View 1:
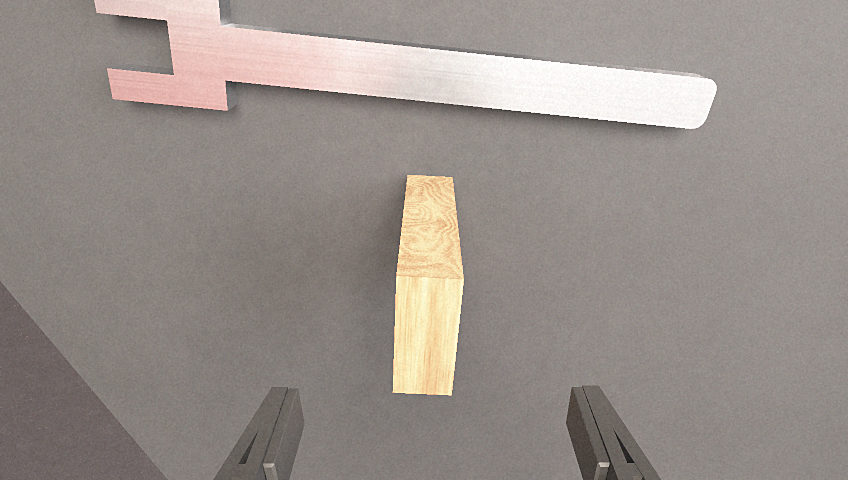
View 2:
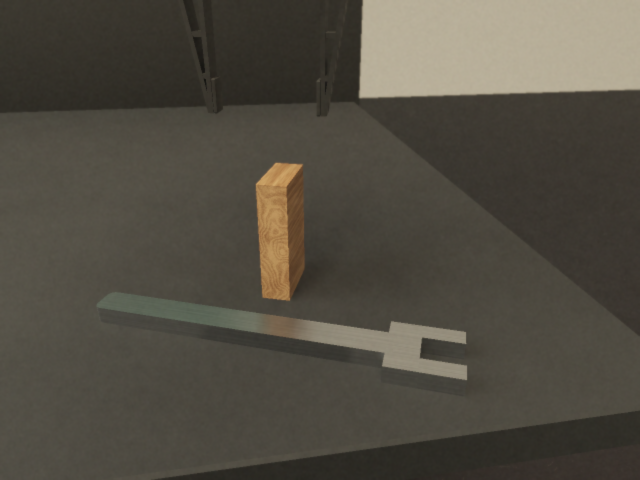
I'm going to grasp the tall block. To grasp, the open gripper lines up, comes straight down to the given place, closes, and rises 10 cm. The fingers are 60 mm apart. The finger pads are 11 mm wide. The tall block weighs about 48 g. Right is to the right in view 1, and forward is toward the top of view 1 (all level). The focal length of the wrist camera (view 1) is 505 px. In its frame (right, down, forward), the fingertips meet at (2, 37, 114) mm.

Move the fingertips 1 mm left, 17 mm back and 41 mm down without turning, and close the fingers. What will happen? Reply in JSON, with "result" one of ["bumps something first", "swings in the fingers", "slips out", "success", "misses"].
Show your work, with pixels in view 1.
Open fingertips: (333, 345) and (525, 344)
Their height above the table: 89 mm
Way in: clear.
Between the pads: nothing. They close 4 mm short of it.
Answer: {"result": "misses"}

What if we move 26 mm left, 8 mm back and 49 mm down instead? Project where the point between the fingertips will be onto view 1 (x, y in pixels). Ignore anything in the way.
(351, 306)

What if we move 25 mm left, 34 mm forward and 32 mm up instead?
(256, 401)

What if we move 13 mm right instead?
(492, 405)
